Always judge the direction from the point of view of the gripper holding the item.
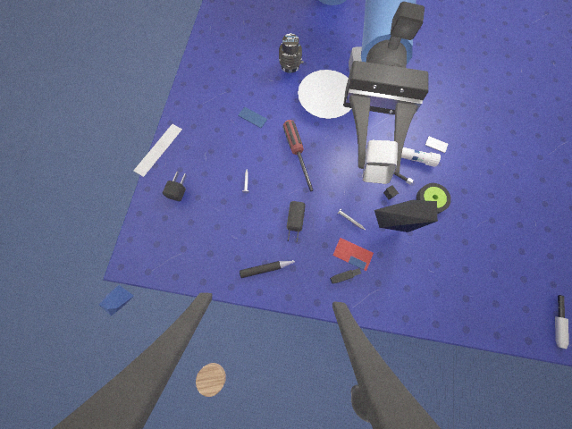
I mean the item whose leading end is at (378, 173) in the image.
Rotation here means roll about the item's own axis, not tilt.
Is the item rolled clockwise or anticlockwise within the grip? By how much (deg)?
10° clockwise

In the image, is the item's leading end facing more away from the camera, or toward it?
Toward
